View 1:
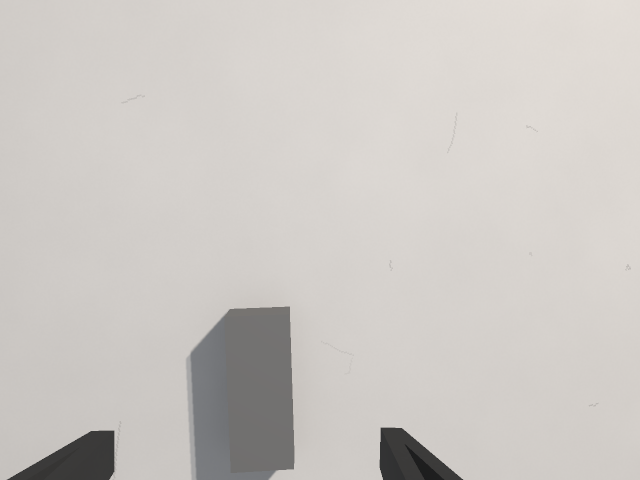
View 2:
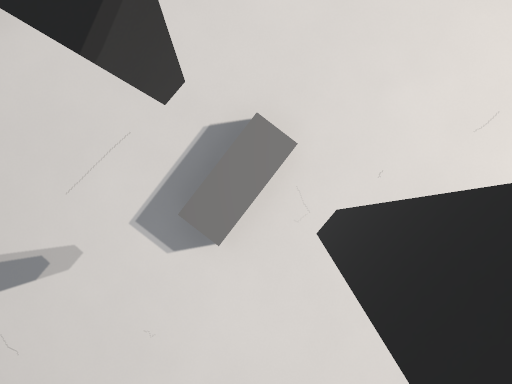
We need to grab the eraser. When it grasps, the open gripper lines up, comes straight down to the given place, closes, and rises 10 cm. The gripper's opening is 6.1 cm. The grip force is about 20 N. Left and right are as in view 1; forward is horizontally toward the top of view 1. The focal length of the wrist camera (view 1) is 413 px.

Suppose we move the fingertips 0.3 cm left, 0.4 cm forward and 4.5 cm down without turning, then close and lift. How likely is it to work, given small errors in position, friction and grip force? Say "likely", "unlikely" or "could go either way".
could go either way

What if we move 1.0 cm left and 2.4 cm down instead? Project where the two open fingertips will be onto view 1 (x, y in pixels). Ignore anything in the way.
(116, 404) and (331, 402)
